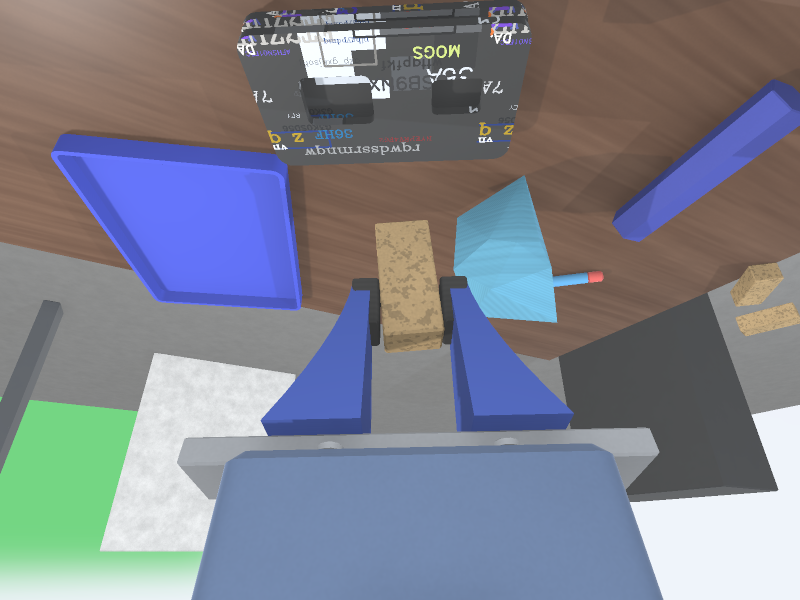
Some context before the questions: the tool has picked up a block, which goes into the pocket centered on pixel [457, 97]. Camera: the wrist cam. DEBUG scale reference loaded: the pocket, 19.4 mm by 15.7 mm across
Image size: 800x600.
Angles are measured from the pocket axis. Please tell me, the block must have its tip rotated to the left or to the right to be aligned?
To the right.

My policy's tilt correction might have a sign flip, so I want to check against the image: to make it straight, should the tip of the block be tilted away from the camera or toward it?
The tip should be tilted toward the camera.

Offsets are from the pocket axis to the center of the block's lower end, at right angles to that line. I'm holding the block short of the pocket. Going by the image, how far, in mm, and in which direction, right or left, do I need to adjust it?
21.2 mm, right
